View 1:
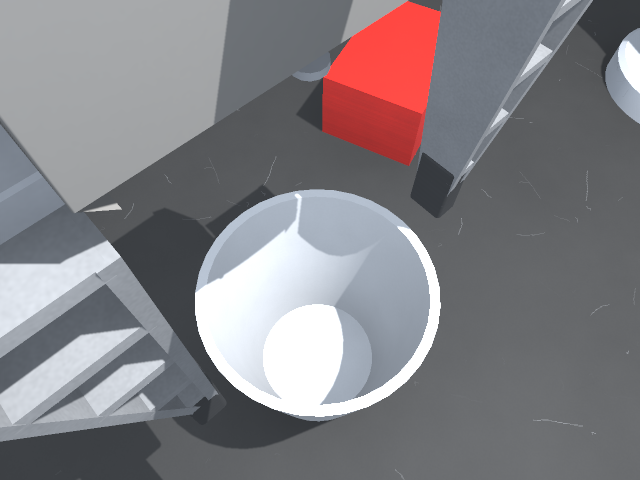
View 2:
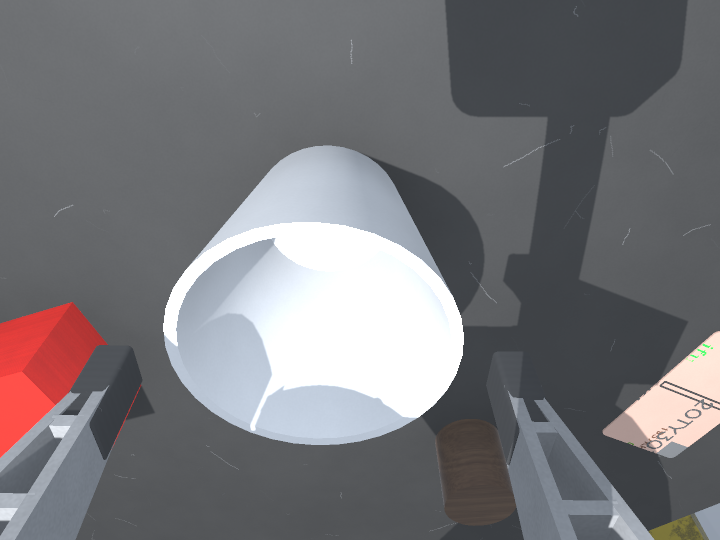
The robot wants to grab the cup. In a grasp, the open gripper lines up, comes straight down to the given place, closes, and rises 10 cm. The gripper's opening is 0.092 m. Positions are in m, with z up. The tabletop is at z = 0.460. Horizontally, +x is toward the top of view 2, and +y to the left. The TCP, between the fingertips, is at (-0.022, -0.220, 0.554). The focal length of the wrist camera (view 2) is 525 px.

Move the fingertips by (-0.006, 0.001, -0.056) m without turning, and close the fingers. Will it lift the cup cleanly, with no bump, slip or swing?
Yes

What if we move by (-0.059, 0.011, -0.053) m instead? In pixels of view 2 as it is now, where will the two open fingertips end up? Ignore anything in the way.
(192, 373) and (416, 377)

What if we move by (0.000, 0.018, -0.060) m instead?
(148, 242) and (406, 246)

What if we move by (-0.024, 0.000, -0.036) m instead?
(191, 337) and (458, 341)
